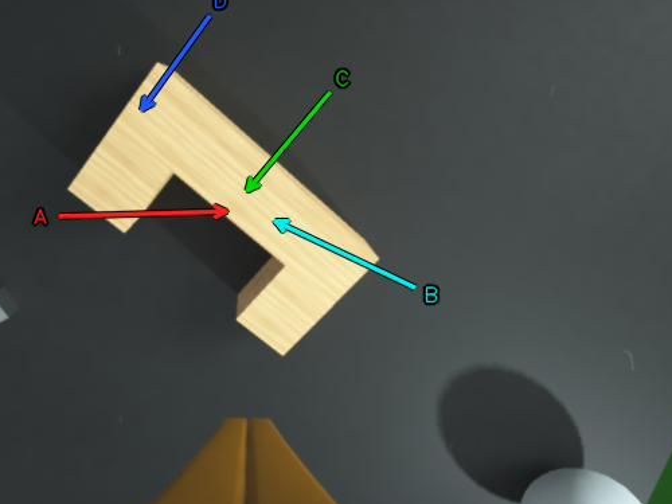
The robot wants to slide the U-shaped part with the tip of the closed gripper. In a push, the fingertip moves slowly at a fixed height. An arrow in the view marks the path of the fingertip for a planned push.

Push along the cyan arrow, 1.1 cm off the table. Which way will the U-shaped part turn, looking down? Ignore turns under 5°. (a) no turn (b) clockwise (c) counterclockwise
a
